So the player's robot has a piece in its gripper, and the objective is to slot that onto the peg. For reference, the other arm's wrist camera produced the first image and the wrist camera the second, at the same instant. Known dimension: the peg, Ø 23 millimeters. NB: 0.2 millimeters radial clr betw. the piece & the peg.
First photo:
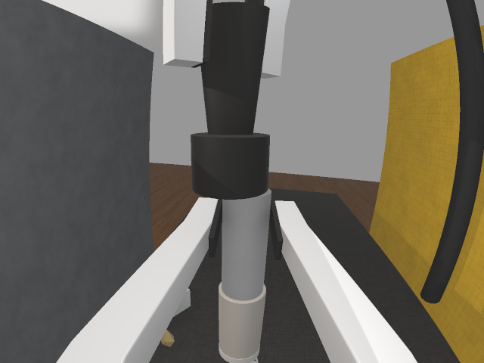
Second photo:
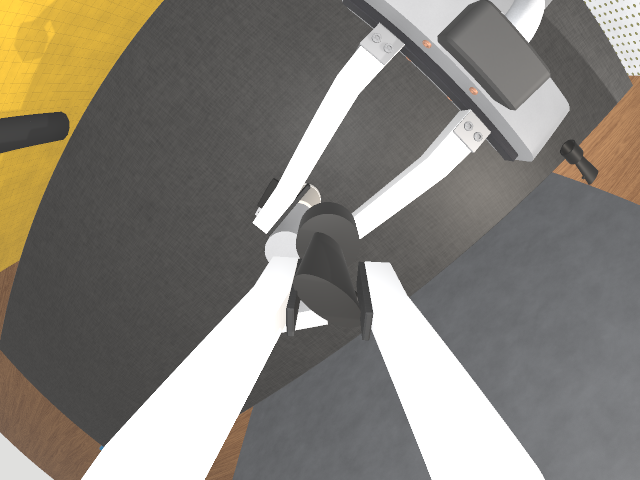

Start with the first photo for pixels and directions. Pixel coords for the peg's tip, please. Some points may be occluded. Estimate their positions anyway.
(247, 190)
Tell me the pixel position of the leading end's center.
(230, 187)
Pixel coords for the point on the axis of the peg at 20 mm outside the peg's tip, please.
(248, 147)
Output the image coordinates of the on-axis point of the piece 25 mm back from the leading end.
(230, 118)
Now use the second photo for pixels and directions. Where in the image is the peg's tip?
(286, 251)
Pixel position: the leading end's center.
(327, 229)
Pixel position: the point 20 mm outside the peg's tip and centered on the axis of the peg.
(280, 268)
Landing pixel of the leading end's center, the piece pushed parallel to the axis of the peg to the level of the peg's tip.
(328, 224)
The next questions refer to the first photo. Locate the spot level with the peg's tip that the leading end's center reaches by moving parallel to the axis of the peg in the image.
(229, 208)
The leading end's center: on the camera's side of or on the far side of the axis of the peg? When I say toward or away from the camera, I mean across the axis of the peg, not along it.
camera's side
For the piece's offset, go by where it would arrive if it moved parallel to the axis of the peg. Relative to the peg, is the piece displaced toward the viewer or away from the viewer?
Toward the viewer
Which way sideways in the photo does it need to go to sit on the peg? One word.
right
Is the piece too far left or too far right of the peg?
left
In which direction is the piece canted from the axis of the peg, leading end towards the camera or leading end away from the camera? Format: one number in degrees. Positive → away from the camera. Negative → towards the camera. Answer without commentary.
1
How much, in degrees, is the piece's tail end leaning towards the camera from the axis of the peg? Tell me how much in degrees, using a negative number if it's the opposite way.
1
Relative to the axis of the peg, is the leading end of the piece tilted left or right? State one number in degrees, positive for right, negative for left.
1
